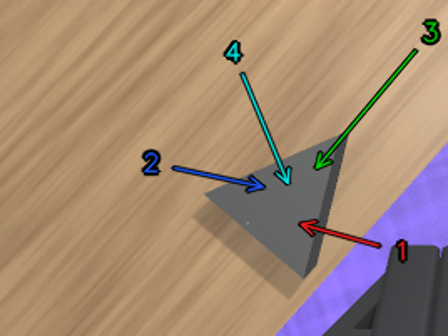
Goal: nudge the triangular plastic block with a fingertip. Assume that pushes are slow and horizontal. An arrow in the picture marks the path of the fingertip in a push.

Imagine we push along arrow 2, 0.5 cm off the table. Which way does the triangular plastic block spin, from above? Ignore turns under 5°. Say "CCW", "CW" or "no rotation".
CCW
